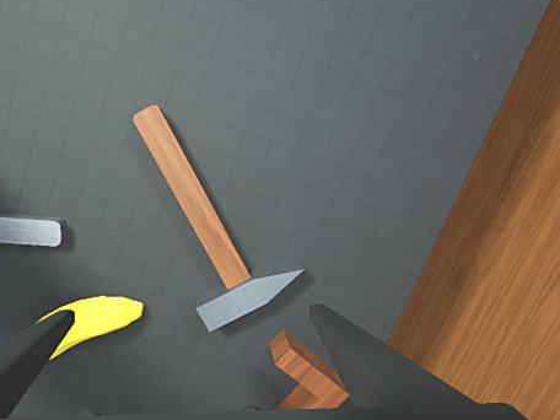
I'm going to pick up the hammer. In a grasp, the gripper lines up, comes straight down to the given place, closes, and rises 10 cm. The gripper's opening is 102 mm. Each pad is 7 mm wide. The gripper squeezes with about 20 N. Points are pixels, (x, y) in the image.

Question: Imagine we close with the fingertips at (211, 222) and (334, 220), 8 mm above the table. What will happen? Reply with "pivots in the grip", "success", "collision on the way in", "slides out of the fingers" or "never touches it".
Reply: collision on the way in
